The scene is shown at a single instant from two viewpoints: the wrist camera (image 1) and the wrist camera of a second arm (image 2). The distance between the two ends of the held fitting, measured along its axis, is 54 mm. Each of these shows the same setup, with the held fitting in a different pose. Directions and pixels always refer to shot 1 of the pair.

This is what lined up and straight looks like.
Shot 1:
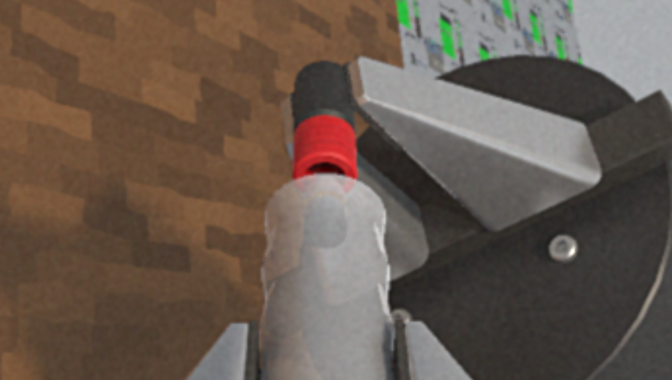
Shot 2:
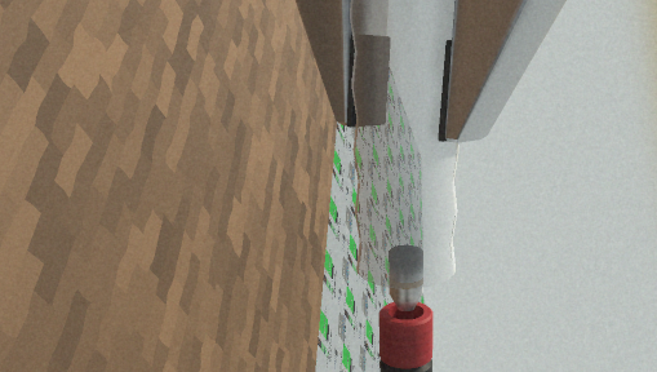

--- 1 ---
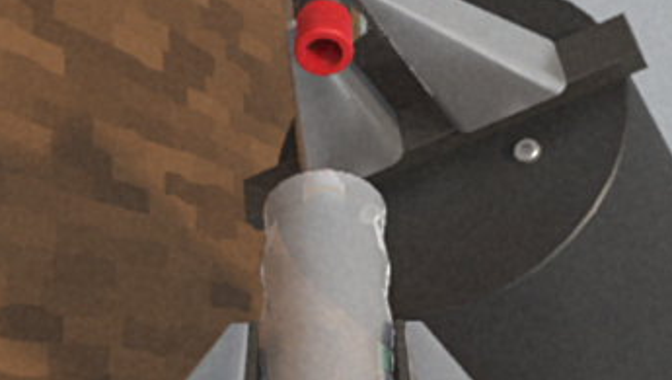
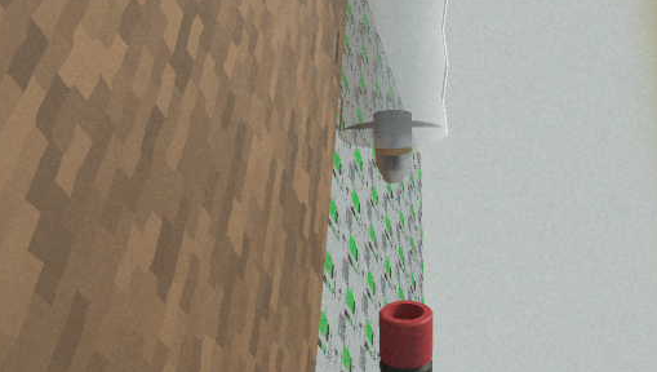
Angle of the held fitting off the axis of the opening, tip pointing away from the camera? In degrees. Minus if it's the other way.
-2

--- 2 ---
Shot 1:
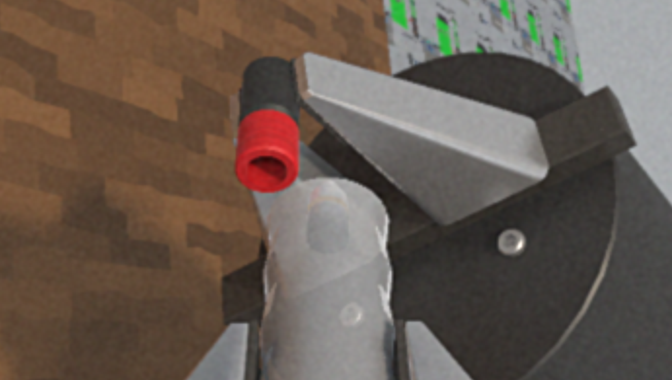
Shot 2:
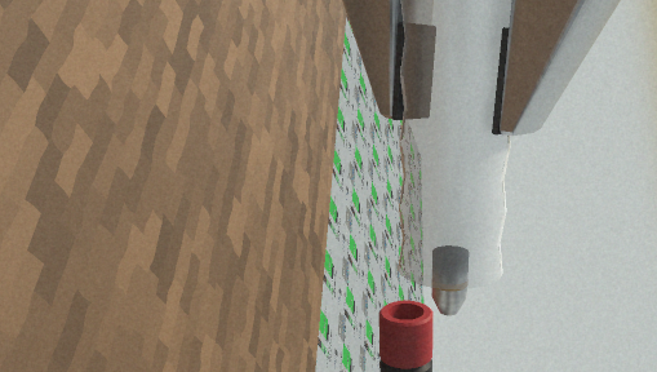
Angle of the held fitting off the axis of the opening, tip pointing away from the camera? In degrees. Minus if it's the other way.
2

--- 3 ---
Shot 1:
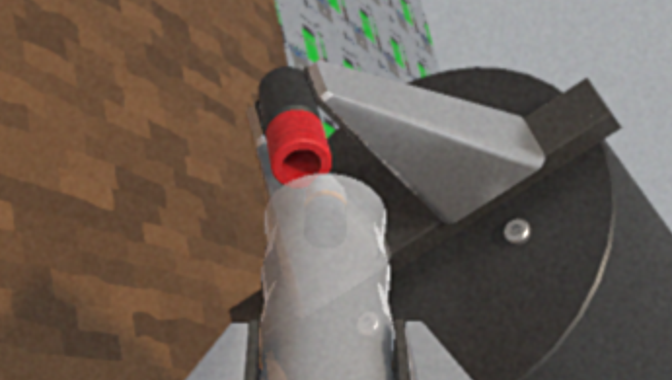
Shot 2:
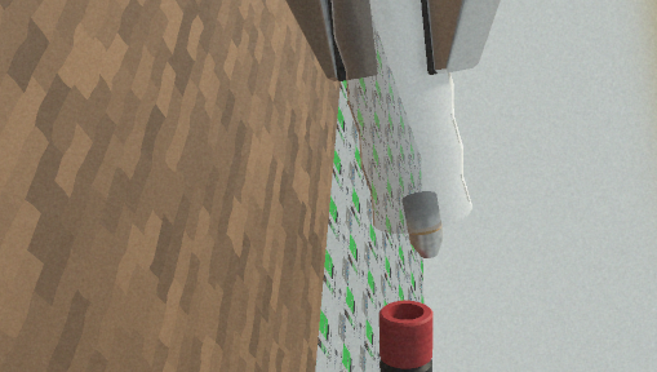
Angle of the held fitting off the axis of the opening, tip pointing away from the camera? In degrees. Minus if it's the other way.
-5

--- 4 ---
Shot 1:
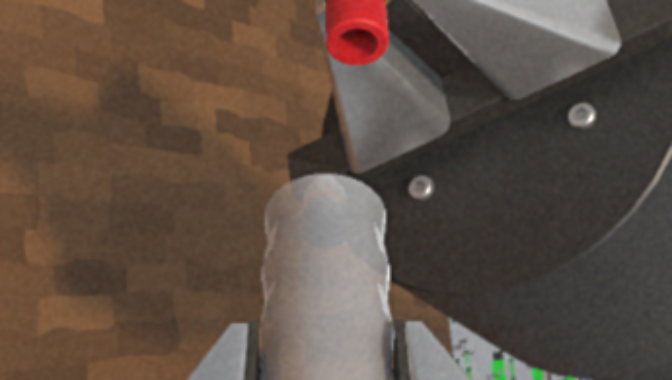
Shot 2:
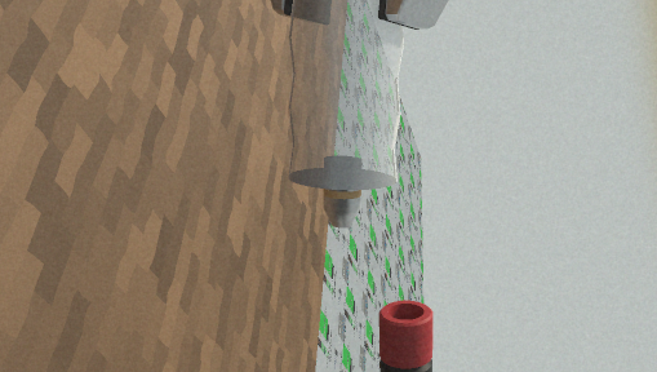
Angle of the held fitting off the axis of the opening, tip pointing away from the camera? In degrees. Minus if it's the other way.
6
